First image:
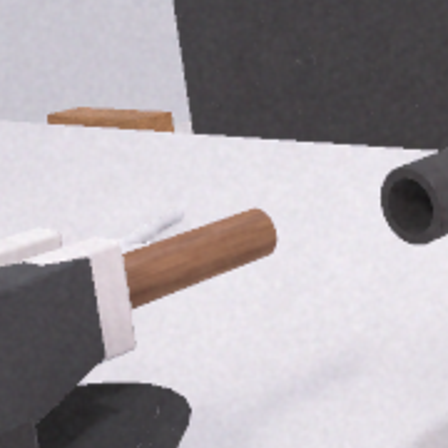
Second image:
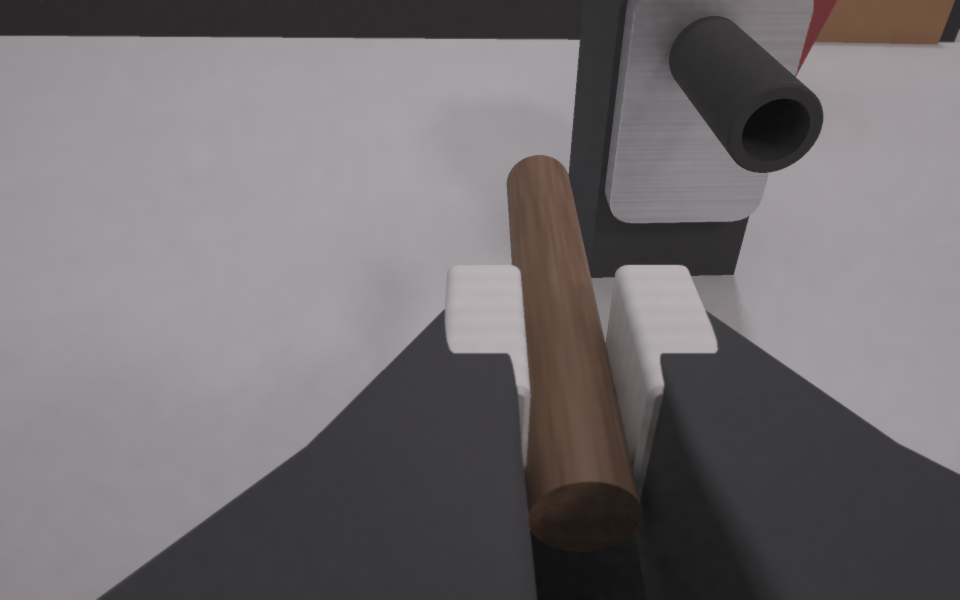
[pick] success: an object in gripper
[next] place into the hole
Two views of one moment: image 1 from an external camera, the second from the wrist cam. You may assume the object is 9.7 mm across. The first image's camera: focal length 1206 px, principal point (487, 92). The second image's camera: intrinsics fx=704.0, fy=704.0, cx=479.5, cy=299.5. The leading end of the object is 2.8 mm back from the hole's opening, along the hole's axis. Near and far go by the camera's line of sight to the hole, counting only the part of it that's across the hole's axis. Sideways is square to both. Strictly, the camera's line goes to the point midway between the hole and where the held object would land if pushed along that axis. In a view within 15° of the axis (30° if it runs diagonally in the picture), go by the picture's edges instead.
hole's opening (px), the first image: (410, 206)
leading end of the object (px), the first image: (259, 232)
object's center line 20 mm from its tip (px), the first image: (175, 263)
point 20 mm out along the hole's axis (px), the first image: (332, 239)
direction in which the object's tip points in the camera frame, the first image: [0.61, -0.19, 0.77]
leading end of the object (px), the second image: (537, 183)
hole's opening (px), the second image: (775, 131)
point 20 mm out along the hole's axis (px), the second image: (832, 194)
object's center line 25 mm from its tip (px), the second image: (551, 277)
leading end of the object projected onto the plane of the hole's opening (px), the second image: (536, 175)
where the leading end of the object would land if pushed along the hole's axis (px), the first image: (270, 228)
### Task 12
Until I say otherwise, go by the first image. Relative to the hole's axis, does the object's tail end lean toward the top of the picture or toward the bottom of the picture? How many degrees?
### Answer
0.9° up
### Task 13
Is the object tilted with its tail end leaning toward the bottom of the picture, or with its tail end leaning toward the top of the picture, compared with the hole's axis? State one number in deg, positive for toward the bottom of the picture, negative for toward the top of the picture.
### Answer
-0.9
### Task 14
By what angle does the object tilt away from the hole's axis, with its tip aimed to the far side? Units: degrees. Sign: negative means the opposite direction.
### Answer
-1.9
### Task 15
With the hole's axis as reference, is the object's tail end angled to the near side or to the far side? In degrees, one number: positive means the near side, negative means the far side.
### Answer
-1.9
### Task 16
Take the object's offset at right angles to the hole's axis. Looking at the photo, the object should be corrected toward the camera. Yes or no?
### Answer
Yes
